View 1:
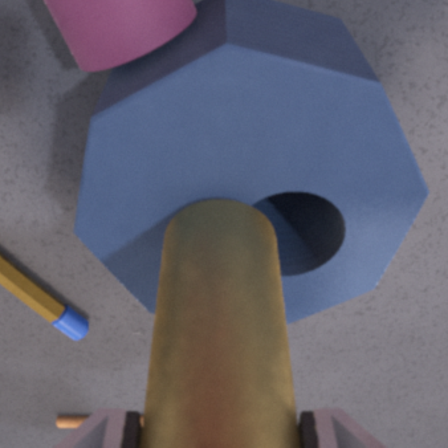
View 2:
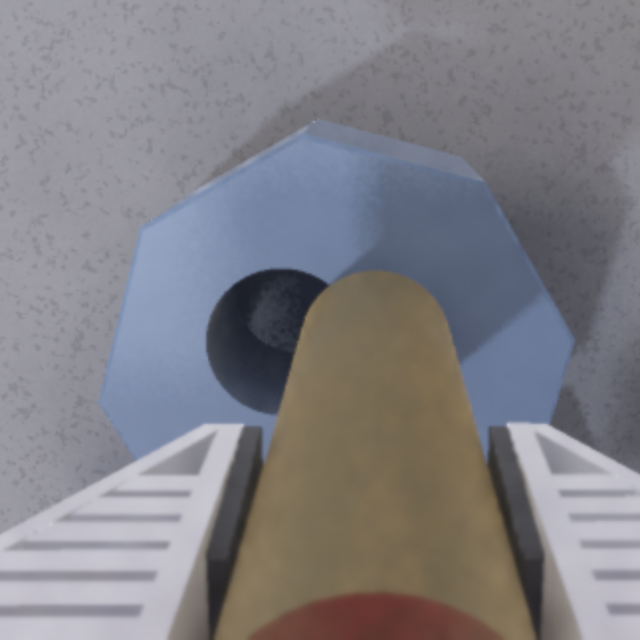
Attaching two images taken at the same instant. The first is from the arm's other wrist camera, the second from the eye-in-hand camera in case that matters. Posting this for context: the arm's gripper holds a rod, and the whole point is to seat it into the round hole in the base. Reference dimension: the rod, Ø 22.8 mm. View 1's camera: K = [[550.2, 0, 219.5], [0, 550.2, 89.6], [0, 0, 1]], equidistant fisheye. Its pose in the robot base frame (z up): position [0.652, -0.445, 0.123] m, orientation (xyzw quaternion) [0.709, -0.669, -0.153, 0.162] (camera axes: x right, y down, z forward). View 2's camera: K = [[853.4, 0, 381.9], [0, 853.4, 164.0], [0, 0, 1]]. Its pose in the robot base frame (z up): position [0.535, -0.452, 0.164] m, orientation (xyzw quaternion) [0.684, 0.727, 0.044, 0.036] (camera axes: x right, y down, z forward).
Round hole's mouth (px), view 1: [289, 236]
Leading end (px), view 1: [220, 243]
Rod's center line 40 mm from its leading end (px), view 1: [220, 413]
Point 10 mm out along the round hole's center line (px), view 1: [295, 270]
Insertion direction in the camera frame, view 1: [0.00, -0.43, 0.90]
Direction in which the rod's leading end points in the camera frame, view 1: [0.00, -0.43, 0.90]
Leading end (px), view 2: [375, 343]
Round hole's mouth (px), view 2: [281, 342]
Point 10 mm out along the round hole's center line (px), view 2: [274, 365]
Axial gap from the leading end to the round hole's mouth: 1.5 mm
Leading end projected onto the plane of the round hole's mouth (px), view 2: [375, 340]
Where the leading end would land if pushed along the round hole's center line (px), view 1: [220, 238]

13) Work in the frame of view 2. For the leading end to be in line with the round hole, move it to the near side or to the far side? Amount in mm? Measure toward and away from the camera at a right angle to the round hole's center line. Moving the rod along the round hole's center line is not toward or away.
Far side, 2.7 mm

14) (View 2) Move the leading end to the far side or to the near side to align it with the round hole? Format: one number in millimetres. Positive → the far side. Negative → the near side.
2.7

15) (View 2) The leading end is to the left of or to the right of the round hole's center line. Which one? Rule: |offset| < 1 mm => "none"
Right

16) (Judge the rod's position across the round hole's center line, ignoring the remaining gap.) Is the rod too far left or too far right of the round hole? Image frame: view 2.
right
